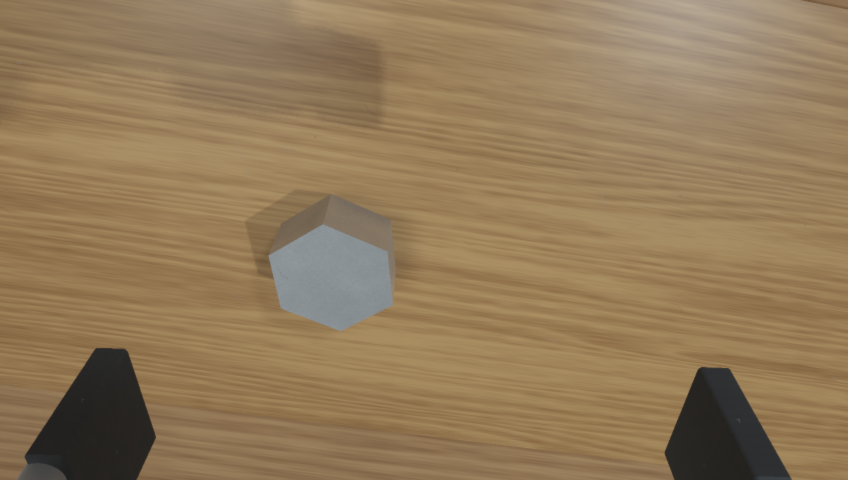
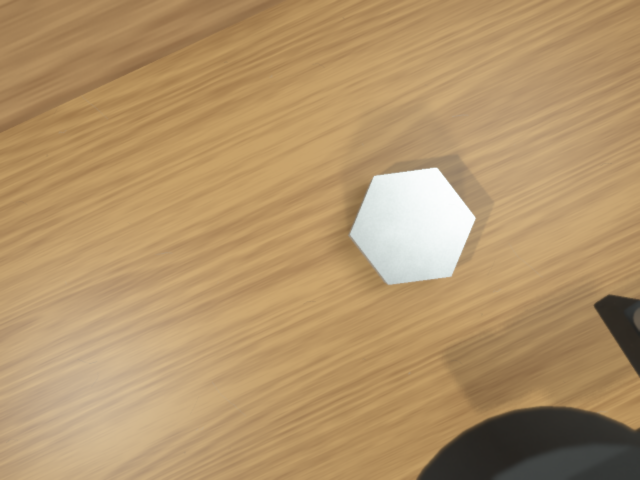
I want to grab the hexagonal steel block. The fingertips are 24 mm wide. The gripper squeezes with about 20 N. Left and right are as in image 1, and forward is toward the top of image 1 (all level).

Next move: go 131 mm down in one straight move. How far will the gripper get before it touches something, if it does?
All the way
